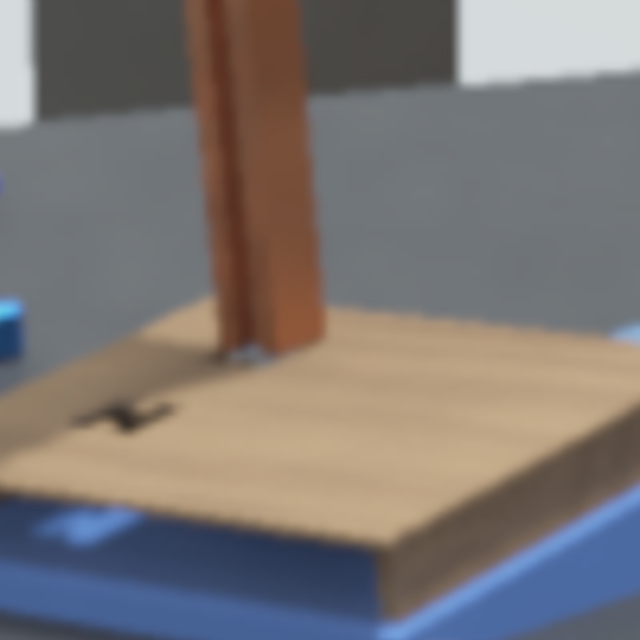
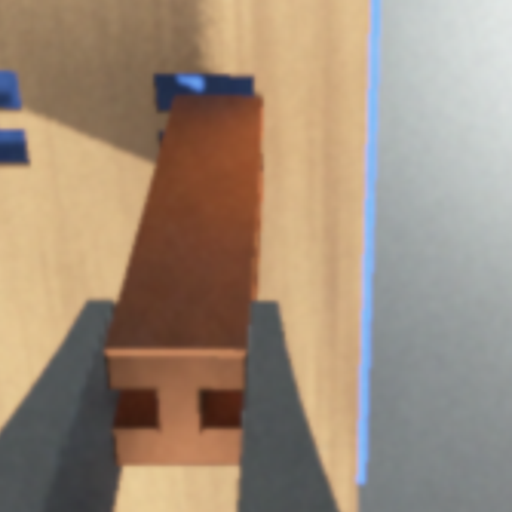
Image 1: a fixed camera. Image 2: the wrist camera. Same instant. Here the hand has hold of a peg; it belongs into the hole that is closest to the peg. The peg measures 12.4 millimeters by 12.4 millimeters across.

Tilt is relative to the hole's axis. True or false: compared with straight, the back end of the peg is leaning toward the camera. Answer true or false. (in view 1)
false

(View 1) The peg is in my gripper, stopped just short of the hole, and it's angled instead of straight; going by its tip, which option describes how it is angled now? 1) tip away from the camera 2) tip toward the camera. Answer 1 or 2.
2

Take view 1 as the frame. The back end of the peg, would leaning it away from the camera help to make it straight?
No

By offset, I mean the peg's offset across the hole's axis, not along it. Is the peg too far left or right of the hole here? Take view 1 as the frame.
right

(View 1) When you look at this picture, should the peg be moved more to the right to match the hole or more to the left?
left

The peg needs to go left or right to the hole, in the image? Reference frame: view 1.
Left
